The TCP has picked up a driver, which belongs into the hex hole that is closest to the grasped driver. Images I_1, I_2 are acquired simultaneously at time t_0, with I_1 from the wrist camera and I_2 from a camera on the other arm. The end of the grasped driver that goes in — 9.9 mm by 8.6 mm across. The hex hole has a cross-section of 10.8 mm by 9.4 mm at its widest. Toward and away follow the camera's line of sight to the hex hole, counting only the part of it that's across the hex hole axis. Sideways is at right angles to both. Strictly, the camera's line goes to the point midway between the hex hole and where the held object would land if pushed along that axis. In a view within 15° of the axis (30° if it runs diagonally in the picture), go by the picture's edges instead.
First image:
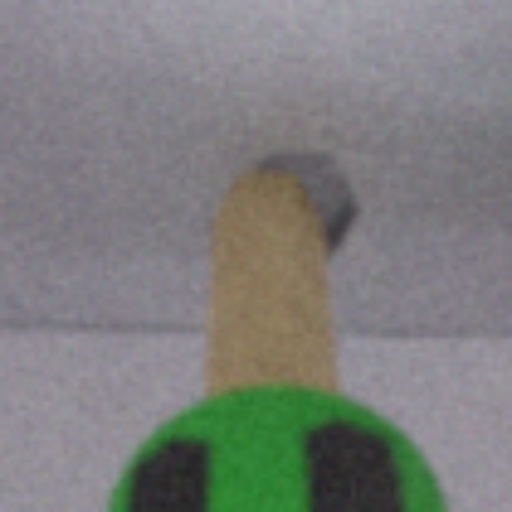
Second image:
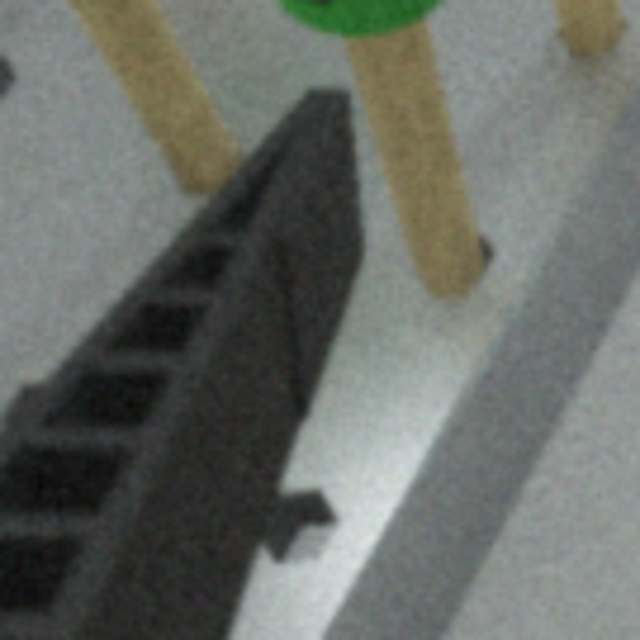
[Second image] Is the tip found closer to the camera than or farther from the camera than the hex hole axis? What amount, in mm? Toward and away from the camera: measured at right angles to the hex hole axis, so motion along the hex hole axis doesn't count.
2.2 mm closer
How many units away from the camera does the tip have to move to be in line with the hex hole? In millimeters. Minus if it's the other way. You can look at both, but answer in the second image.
2.2
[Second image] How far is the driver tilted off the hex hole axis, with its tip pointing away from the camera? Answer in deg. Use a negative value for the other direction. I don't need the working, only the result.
2
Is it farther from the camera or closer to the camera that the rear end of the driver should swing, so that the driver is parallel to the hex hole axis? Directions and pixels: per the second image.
Farther
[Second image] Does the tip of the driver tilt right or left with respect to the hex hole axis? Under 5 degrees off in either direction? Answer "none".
none
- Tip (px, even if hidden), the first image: [267, 217]
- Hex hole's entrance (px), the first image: [297, 210]
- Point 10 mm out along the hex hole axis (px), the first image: [296, 236]
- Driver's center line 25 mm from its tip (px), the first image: [269, 309]
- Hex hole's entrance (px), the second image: [456, 257]
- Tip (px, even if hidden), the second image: [450, 272]
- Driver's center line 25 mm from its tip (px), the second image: [425, 177]
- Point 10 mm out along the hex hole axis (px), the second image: [441, 220]
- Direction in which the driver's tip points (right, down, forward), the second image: [0.01, 0.55, 0.84]
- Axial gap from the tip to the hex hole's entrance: 0.5 mm
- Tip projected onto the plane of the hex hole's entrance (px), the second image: [451, 274]
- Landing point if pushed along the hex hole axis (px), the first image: [267, 216]
